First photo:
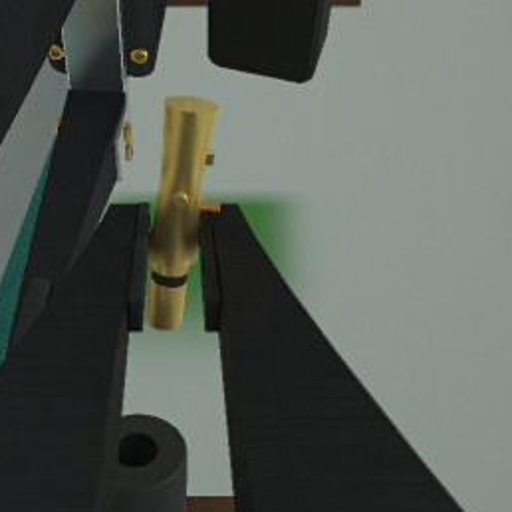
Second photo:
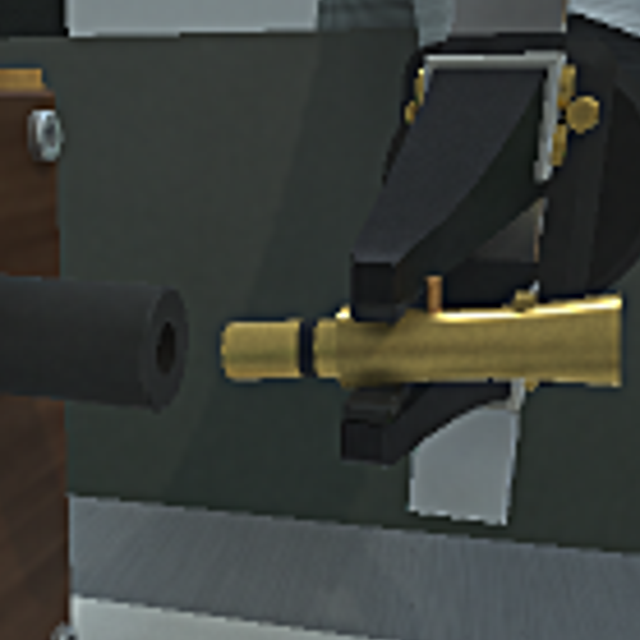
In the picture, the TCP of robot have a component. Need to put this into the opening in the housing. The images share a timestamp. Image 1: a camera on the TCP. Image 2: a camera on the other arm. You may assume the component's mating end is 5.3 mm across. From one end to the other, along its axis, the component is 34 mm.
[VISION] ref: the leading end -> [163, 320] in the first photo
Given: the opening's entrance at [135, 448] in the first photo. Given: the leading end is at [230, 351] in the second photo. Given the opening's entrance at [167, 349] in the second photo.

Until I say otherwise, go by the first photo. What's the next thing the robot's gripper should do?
Tilt the component's tail end 7° left, pivoting on its leading end. Move the component 4.1 mm left and 12.4 mm to the near side. Then guide it straight in.
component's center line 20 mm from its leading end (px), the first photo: [179, 196]
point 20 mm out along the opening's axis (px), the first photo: [133, 318]
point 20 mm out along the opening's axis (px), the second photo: [347, 365]
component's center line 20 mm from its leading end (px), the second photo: [447, 344]
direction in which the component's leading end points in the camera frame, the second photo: [-0.91, -0.02, 0.42]
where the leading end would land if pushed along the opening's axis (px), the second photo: [122, 341]
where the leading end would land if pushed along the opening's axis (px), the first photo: [163, 386]
